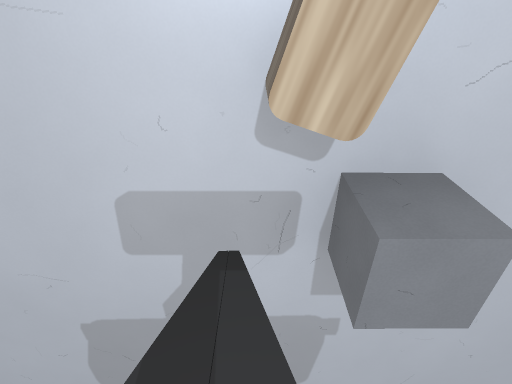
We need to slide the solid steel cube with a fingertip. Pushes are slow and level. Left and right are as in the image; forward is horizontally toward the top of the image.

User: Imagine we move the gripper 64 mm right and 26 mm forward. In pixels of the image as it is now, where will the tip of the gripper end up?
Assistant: (432, 204)

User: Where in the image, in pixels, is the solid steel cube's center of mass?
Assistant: (400, 245)

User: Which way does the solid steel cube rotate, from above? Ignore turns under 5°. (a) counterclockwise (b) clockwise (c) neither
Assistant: b

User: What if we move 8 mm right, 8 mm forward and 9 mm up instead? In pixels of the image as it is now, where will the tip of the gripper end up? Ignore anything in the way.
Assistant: (254, 268)

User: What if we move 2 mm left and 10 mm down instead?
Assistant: (226, 246)

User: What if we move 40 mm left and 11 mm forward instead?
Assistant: (109, 242)

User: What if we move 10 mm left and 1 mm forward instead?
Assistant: (202, 263)

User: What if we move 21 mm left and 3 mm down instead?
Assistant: (172, 260)

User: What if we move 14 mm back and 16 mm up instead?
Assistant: (229, 333)

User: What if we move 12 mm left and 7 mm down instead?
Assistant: (199, 251)
